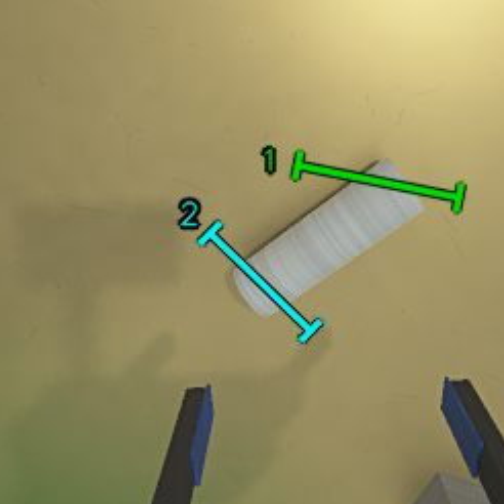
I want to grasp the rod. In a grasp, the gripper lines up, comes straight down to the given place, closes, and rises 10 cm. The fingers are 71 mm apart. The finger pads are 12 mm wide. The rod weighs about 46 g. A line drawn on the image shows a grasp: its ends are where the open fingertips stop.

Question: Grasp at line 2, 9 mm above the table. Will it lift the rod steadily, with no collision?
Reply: Yes.
